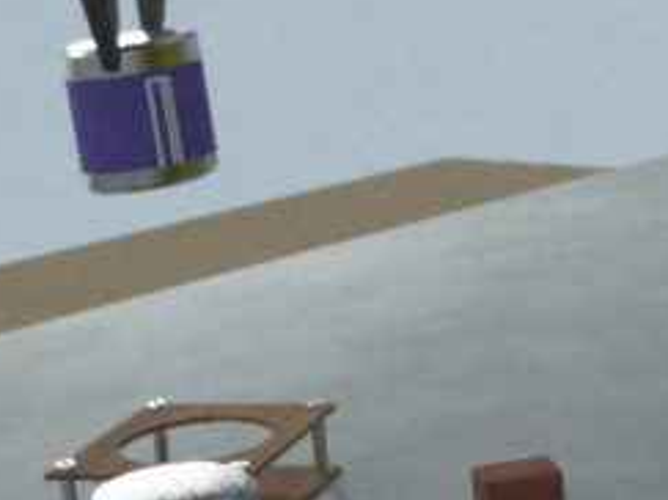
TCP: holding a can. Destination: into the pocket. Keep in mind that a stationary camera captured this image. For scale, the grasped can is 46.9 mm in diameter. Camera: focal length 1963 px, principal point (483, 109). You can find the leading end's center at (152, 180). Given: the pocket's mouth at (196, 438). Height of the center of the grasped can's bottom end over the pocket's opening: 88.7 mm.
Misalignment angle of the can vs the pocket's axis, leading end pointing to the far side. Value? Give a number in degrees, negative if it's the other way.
0
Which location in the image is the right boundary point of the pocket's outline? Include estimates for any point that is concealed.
(273, 428)
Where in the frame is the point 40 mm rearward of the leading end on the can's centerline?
(133, 66)
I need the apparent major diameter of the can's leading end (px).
125 px
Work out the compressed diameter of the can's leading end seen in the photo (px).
19 px
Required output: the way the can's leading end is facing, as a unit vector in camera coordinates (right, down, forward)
[0.14, 0.98, 0.14]
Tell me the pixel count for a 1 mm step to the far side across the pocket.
0.8
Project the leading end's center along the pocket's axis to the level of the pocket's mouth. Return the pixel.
(179, 428)
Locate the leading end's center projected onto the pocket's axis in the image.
(169, 185)
